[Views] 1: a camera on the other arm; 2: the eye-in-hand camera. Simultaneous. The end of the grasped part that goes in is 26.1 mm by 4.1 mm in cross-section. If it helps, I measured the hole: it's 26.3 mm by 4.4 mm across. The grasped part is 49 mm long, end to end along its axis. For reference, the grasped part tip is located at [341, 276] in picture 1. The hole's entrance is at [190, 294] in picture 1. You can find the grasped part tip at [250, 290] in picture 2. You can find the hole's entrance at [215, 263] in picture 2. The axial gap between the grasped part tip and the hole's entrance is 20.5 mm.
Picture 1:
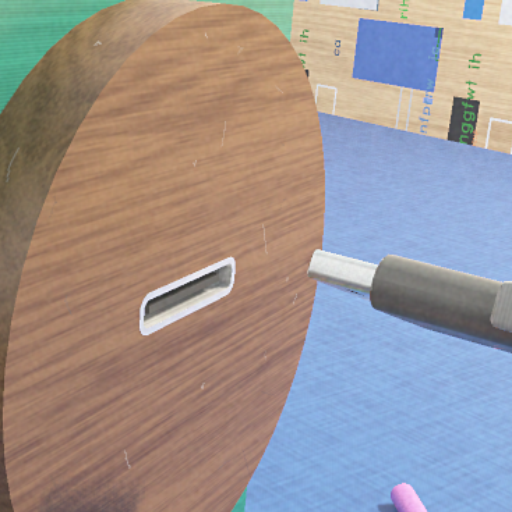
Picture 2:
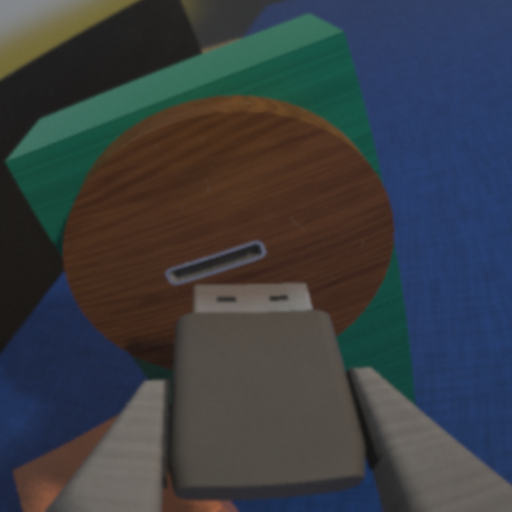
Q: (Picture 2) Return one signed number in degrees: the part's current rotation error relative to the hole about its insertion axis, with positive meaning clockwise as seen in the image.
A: 22
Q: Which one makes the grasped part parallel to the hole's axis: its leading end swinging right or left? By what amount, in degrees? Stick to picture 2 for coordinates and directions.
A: left, 2 degrees
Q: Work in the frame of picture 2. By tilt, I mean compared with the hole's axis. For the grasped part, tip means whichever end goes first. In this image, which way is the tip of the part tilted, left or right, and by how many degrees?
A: Right, 2 degrees
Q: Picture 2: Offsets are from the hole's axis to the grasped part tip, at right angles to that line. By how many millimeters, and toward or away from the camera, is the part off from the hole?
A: 7.1 mm toward the camera.
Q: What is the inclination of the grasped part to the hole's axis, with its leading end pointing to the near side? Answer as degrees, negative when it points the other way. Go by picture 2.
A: +2
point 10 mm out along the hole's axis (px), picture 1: [248, 308]
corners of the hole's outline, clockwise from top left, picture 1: [144, 301], [232, 261], [230, 287], [142, 330]
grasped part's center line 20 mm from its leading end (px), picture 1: [470, 310]
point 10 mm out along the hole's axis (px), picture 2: [217, 287]
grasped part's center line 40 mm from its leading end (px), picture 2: [267, 445]
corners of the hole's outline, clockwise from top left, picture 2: [167, 272], [258, 242], [263, 254], [173, 283]
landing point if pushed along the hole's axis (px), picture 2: [241, 239]
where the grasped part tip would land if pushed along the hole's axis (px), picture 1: [222, 249]
